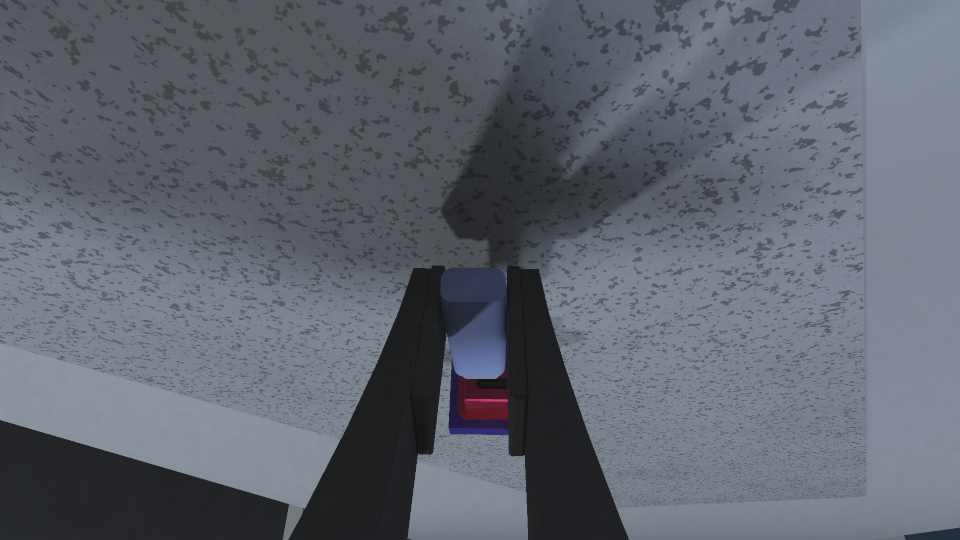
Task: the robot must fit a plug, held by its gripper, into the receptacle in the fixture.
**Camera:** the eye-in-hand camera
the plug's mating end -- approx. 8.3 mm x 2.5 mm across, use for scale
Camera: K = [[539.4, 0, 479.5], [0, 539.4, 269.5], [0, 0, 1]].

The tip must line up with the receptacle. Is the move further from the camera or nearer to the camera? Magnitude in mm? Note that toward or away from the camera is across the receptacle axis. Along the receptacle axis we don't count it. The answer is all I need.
Further, 1.7 mm
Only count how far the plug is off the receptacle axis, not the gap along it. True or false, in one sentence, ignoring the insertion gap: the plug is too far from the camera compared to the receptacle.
False, it is not too far from the camera.
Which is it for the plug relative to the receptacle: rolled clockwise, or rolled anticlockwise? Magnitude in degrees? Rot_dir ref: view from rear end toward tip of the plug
0°
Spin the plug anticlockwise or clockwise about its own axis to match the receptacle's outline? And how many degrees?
0°
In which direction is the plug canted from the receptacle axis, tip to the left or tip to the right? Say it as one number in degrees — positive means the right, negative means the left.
0
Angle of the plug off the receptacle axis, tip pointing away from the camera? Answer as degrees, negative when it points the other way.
0
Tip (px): (480, 373)
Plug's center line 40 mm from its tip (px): (473, 289)
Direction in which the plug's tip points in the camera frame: [0.03, 0.50, 0.87]
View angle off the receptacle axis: 18°
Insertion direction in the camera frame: [0.02, 0.50, 0.87]
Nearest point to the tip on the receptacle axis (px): (494, 366)
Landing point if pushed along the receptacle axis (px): (481, 390)
